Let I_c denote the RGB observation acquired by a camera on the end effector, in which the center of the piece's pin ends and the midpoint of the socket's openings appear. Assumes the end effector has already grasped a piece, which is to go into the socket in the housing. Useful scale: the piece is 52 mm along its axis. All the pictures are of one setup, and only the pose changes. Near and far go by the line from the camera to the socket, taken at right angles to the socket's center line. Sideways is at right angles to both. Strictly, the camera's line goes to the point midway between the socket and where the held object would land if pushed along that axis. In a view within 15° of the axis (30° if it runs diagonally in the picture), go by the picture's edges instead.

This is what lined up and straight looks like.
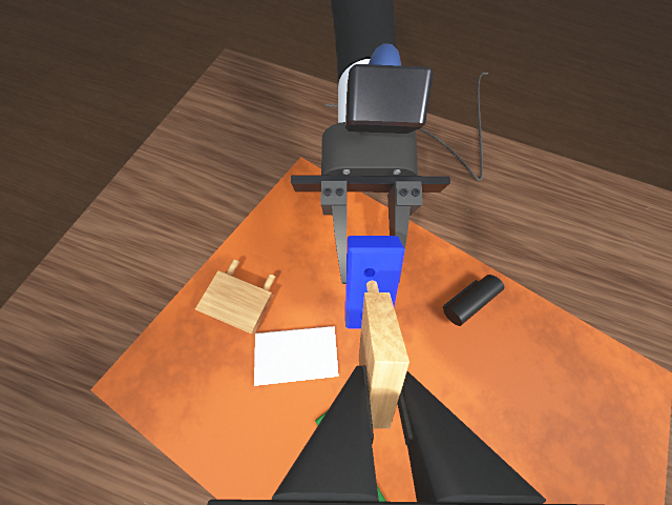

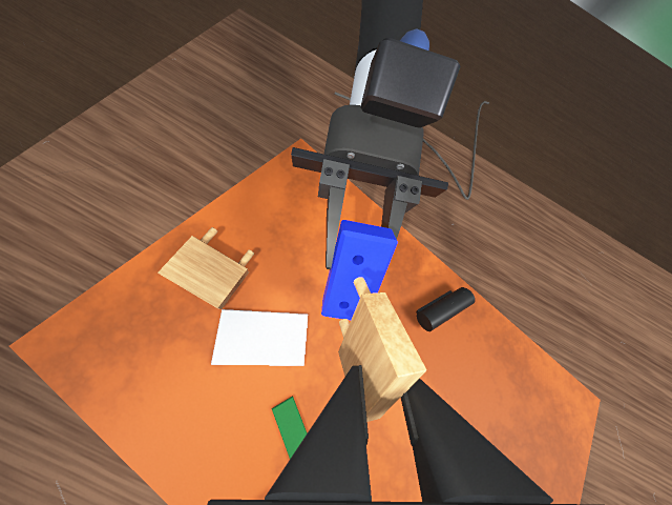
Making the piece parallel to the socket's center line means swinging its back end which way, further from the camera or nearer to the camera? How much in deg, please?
11 degrees nearer
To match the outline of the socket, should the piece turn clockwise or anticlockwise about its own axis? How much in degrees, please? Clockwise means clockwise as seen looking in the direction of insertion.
1 degree clockwise
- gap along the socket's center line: 13 mm

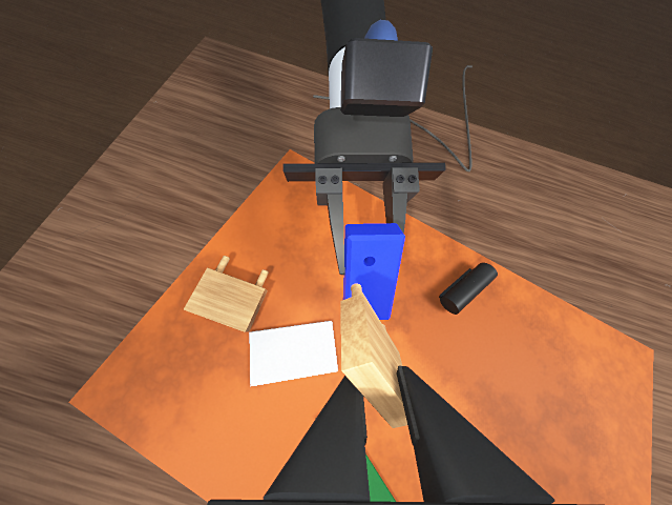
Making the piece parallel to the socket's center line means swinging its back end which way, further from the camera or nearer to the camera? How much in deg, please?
1 degree further
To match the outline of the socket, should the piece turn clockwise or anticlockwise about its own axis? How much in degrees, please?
28 degrees clockwise
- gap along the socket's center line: 11 mm

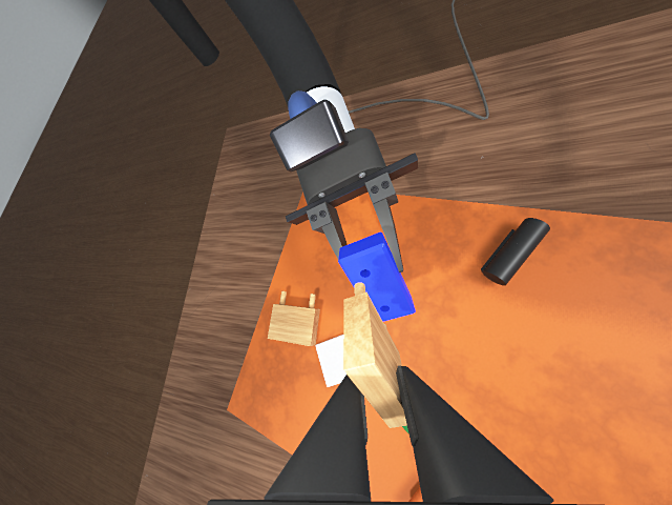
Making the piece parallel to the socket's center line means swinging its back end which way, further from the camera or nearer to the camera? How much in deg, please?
1 degree further
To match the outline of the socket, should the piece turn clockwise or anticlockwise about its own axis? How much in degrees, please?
2 degrees anticlockwise
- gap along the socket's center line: 23 mm

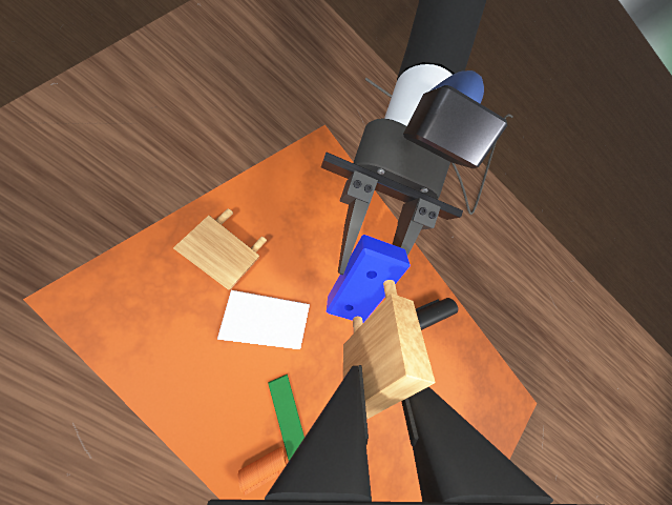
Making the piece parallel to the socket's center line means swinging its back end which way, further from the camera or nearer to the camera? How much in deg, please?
1 degree nearer
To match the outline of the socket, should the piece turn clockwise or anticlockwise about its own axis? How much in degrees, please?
3 degrees anticlockwise
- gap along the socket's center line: 18 mm

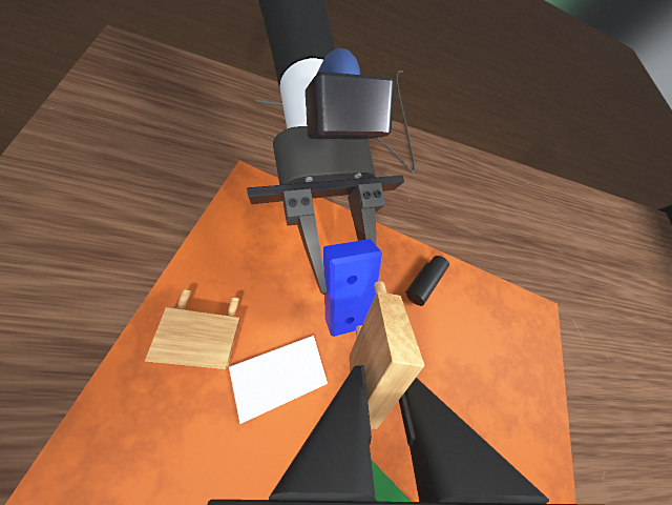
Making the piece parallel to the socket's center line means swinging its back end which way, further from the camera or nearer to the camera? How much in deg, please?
9 degrees further
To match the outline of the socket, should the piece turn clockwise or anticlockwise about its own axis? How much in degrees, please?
13 degrees anticlockwise
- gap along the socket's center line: 12 mm

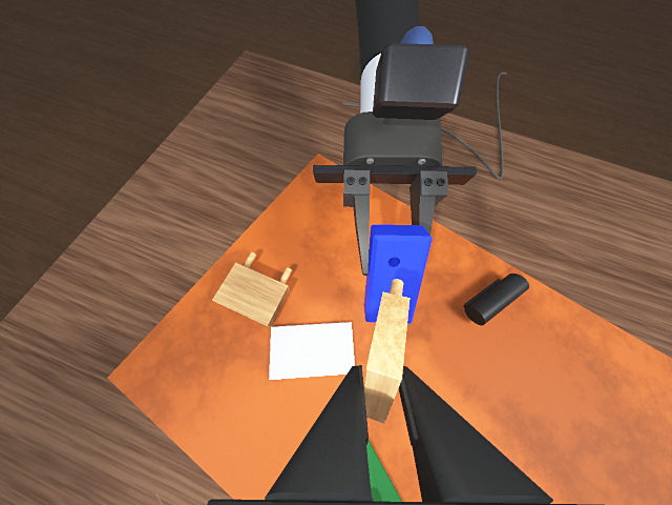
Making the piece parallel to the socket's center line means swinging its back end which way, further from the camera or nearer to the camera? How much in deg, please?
5 degrees nearer
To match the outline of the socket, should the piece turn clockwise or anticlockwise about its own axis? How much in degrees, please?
0 degrees
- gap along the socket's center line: 12 mm

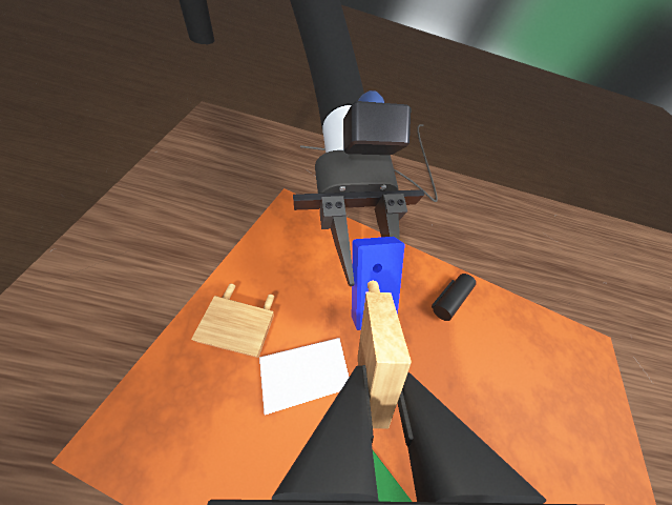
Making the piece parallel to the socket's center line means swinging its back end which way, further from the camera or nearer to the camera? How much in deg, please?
4 degrees nearer
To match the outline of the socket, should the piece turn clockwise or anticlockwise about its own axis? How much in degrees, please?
2 degrees anticlockwise
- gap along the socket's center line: 22 mm
